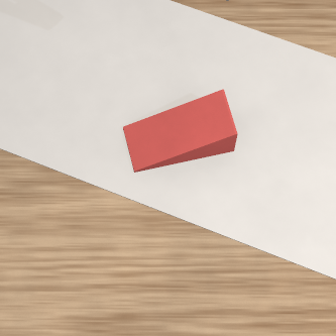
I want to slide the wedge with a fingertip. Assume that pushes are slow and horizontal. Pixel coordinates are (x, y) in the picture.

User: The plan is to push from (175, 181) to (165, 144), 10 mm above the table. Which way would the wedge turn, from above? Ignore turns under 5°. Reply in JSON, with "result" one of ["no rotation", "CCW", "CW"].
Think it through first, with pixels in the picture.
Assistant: In the picture, it goes mostly up.
The center of mass is at (192, 130).
The push's line passes left of the center of mass.
Pushing up, left of the center of mass, turns it clockwise.
Answer: {"result": "CW"}
